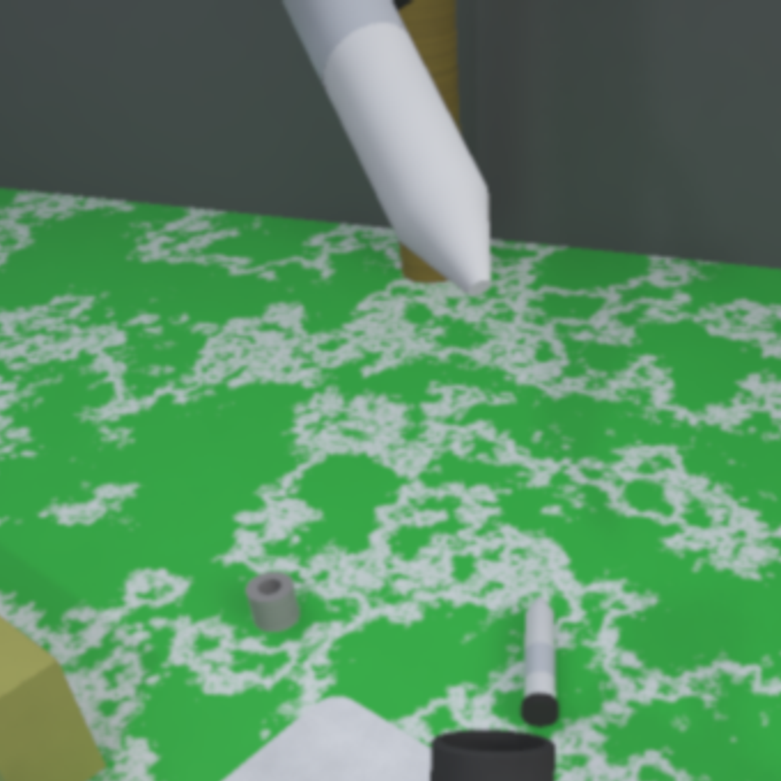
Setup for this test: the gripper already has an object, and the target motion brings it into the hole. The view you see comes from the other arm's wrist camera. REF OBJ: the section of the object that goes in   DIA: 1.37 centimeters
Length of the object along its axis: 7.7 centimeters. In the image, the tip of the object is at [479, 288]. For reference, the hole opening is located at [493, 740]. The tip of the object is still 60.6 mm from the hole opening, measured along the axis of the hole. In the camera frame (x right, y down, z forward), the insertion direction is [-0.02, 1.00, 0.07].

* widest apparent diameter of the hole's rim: 105 px
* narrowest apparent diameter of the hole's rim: 21 px
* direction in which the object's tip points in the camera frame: [0.40, 0.89, -0.19]
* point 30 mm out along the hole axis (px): [499, 517]
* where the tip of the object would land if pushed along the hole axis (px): [468, 735]

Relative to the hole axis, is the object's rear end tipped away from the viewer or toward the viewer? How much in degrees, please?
15.5° away

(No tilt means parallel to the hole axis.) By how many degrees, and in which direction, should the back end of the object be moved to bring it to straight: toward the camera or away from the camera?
15.5°, toward the camera

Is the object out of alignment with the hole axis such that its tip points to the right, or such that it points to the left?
right

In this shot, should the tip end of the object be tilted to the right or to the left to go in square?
It should be tilted to the left.

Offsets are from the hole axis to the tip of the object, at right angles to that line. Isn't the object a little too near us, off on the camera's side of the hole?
No

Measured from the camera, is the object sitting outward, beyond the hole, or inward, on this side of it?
Outward
